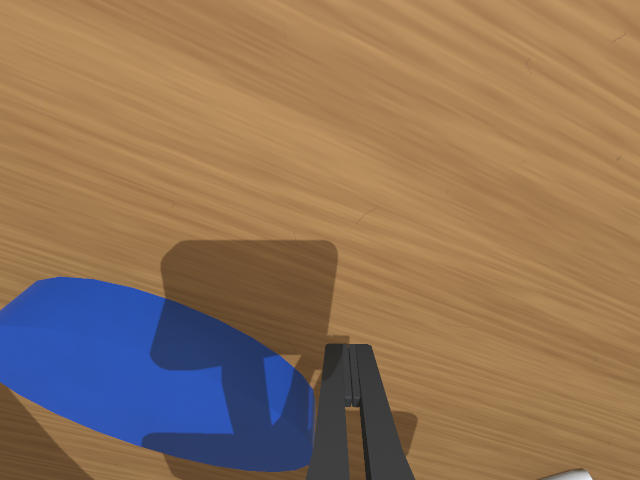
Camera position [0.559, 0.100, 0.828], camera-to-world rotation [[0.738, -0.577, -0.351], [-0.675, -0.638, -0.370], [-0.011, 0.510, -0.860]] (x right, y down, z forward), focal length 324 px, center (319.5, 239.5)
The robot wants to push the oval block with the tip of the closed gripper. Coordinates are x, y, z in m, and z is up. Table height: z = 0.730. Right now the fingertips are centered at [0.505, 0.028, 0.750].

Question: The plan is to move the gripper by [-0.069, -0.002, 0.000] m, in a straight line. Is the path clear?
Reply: No.
